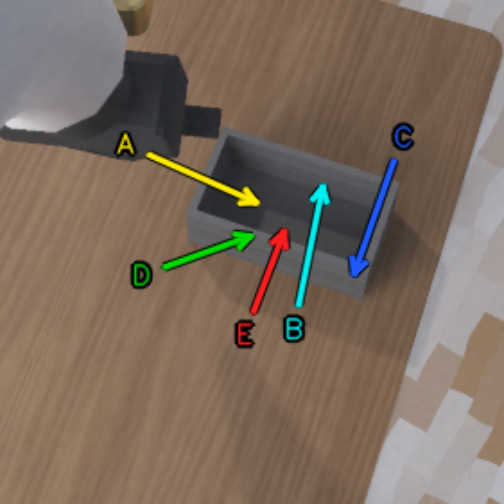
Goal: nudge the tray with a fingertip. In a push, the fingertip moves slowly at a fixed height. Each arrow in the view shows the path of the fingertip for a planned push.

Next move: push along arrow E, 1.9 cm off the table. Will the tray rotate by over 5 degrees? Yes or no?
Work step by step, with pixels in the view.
The push goes from (253, 311) to (284, 231).
In the view, it goes mostly up.
The center of mass is at (292, 215). Projected to the push's height, it's at (292, 210).
The push's line passes through the center of mass.
Pushing up, through the center of mass, slides it with almost no turn.
Answer: No
